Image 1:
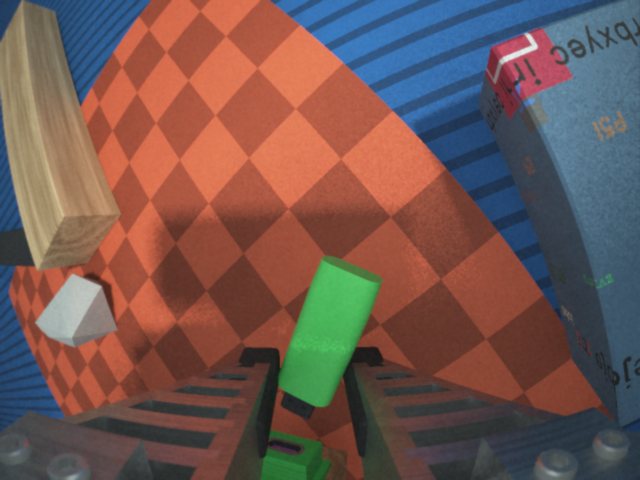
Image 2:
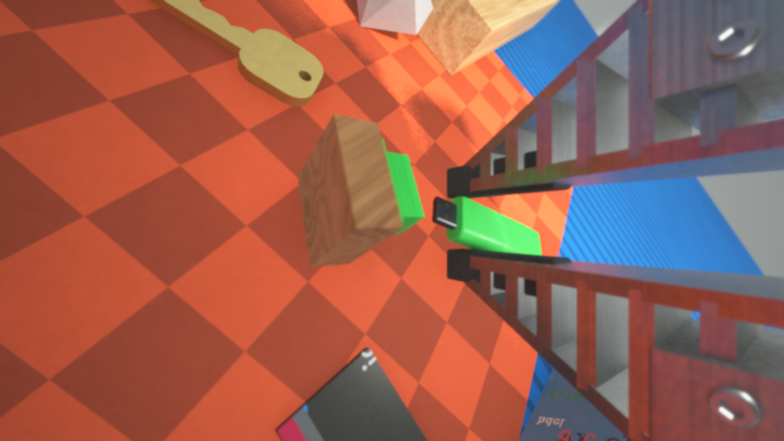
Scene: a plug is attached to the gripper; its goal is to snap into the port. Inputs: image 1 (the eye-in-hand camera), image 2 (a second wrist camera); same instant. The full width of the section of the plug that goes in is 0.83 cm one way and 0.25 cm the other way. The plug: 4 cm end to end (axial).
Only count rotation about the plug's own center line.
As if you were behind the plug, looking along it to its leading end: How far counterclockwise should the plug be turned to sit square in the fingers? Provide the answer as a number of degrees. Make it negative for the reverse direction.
22
